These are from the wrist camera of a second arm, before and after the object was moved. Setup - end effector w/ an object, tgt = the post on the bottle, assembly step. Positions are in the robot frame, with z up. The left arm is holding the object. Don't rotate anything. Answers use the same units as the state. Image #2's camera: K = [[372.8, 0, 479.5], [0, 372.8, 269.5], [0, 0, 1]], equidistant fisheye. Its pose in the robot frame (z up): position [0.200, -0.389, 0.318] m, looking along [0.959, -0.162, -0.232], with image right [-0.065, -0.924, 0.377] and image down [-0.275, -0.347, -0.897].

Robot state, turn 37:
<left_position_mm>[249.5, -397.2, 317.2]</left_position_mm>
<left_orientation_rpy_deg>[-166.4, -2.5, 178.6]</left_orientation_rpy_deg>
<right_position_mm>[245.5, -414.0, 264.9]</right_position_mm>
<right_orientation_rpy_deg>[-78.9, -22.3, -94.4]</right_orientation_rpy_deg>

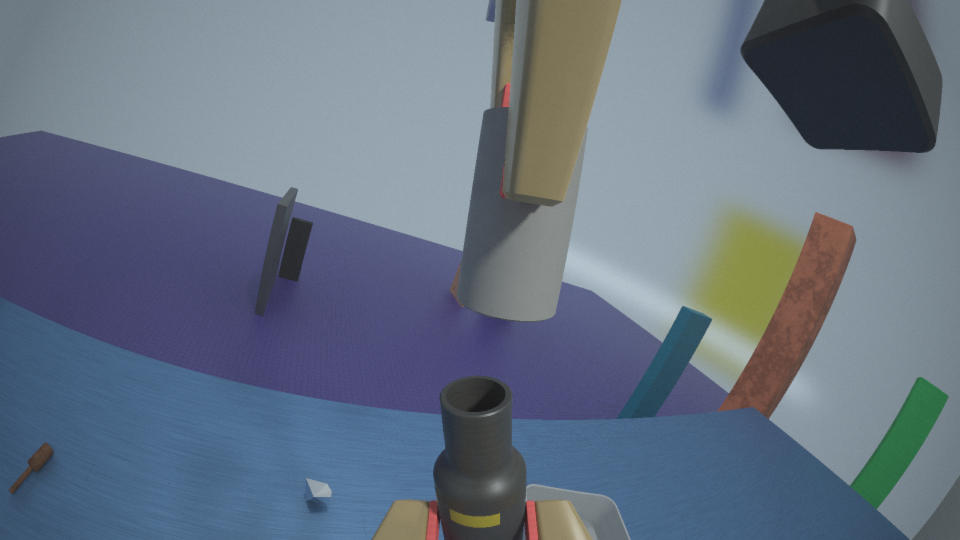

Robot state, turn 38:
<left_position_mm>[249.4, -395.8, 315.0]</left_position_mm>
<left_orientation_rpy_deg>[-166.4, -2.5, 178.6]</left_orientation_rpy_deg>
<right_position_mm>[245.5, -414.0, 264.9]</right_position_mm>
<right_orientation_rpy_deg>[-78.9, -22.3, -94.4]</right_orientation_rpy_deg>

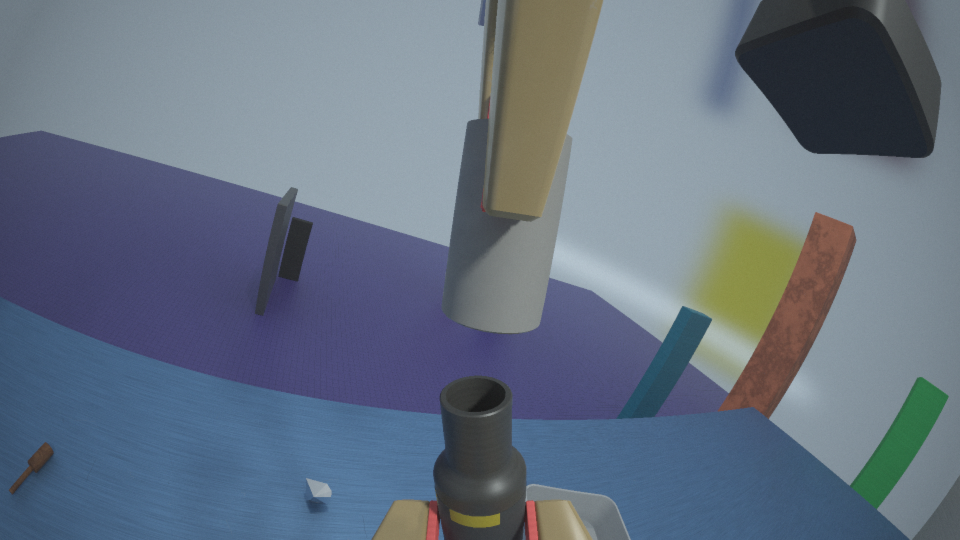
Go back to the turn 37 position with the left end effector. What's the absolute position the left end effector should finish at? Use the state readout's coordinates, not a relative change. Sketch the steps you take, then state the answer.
Now at [249.4, -395.8, 315.0]
Move by [0.1, -1.4, 2.2]
x: 249.4 + 0.1 = 249.5
y: -395.8 - 1.4 = -397.2
z: 315.0 + 2.2 = 317.2
=> [249.5, -397.2, 317.2]

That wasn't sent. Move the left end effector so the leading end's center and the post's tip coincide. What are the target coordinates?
[245.9, -397.8, 304.0]

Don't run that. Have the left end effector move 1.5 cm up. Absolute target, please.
[249.4, -395.8, 330.0]
